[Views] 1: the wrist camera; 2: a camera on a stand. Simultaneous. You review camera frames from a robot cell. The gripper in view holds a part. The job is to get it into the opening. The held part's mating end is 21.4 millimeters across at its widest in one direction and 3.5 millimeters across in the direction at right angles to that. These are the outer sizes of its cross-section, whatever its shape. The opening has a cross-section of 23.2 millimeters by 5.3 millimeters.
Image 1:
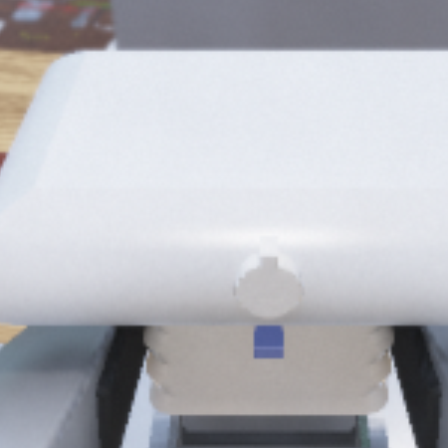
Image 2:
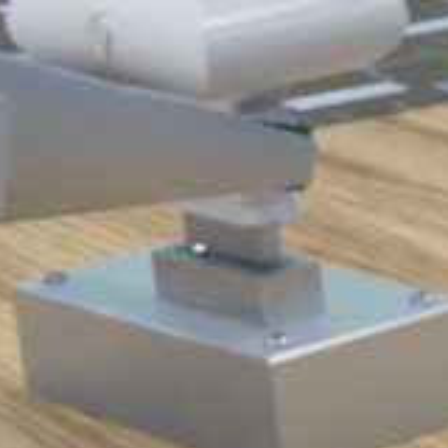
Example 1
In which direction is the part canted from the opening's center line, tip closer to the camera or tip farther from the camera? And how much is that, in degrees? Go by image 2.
0°
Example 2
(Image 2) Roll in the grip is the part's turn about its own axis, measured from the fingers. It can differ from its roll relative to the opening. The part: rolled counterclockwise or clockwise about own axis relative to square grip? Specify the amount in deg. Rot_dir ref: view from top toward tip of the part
0°
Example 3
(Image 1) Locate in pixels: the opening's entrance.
(268, 425)
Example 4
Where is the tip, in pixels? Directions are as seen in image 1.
(268, 420)
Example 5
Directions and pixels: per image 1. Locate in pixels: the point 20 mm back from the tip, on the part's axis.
(268, 299)
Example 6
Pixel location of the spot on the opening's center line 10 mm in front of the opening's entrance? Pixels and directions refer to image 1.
(268, 368)
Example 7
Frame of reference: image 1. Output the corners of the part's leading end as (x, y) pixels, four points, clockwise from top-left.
(189, 411), (348, 411), (350, 430), (187, 430)
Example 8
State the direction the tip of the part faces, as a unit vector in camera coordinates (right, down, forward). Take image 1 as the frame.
[0.00, 0.82, 0.57]
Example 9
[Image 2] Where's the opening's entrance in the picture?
(234, 256)
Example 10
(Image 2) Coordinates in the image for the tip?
(233, 250)
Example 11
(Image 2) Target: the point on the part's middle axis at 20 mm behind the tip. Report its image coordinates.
(218, 126)
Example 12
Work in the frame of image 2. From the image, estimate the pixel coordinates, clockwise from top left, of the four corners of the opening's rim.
(178, 249), (206, 241), (290, 263), (263, 271)
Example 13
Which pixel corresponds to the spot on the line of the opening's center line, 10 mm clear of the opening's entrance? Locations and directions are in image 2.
(226, 194)
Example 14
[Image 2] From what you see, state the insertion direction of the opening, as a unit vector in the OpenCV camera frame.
[0.05, 0.92, 0.39]
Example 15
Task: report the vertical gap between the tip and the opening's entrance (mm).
0.9
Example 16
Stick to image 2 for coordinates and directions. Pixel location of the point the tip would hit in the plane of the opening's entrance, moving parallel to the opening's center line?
(234, 256)
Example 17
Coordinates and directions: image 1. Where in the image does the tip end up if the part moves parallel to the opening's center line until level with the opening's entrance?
(268, 425)
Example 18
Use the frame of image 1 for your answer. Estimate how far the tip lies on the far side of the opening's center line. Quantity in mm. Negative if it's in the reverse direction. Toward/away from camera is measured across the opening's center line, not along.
0.0
